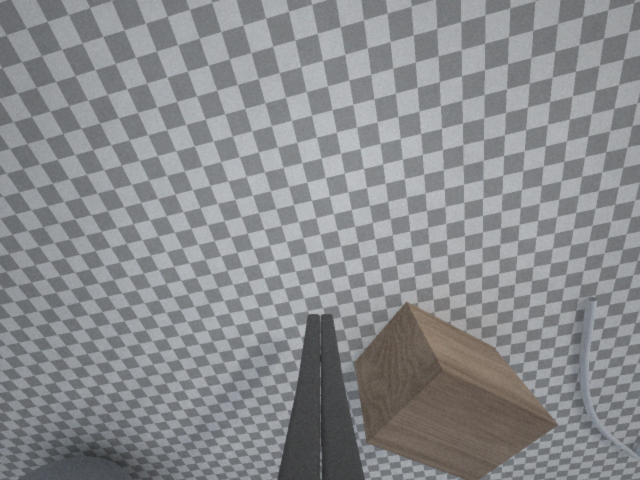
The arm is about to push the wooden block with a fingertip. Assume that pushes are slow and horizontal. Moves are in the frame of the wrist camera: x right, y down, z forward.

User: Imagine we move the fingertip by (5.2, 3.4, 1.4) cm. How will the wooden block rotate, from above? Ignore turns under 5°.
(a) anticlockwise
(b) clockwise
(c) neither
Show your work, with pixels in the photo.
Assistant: The push goes from (320, 322) to (415, 376).
In the photo, it goes mostly right.
The center of mass is at (438, 388).
The push's line passes through the center of mass.
Pushing right, through the center of mass, slides it with almost no turn.
Answer: c
